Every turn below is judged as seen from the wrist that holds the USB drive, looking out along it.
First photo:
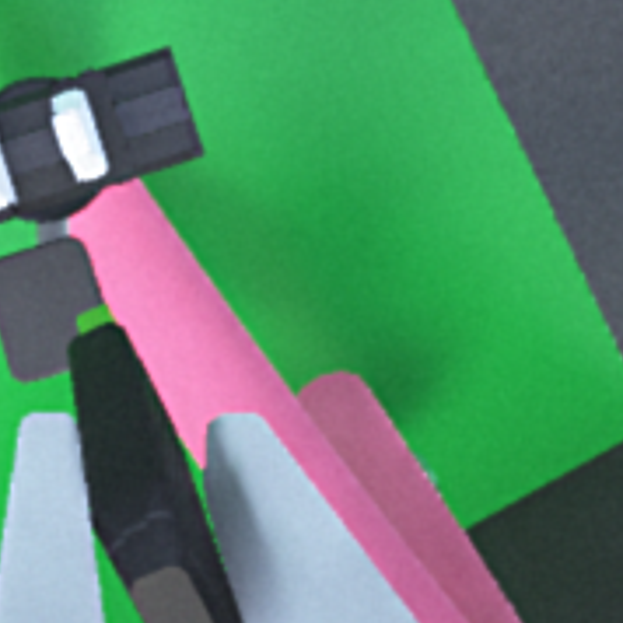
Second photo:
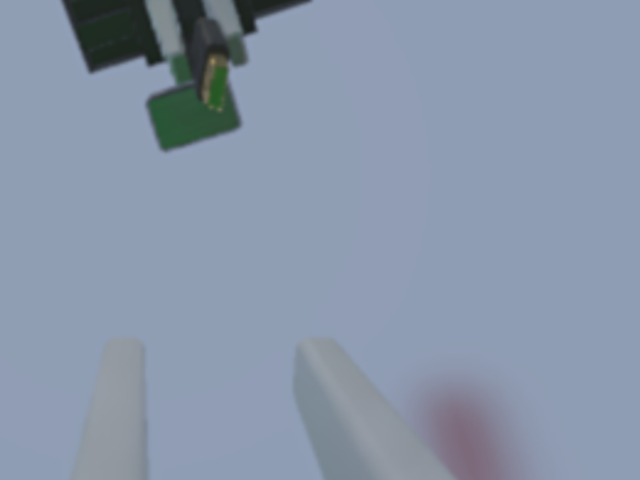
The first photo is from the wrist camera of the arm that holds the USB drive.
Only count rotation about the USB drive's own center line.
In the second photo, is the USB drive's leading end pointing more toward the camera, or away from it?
Toward
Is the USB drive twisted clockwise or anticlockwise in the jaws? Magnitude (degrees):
Anticlockwise, 27°
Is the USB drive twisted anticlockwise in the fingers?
Yes
